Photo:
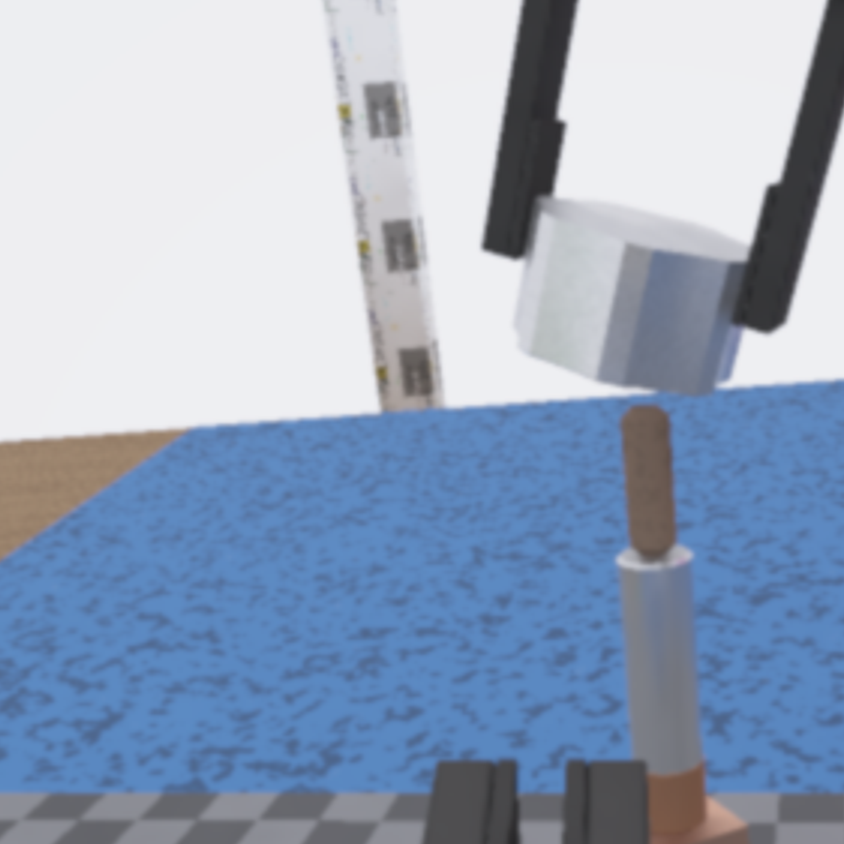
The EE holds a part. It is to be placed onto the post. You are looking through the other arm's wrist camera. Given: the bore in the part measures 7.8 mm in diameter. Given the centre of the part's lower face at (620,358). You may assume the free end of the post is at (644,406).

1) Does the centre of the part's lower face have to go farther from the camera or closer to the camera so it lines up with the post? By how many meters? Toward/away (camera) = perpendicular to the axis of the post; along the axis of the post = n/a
Unclear from this view: probably between 0.0040 m closer and 0.0060 m farther. I'd look again from closer, or from another side.
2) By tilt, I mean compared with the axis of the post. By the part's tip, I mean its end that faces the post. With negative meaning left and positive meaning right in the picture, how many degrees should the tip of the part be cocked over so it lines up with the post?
17°
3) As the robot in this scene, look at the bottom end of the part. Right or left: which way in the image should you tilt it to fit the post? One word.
right
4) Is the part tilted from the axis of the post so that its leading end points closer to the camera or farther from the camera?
Farther
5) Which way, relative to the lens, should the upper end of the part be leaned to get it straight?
Away from the lens
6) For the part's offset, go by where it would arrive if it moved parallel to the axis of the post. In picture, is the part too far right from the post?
No
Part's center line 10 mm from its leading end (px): (634,290)
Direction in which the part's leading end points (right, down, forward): [-0.21, 0.87, 0.45]
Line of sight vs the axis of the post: 79 degrees
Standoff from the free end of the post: 0.0071 m
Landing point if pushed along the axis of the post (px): (623,405)
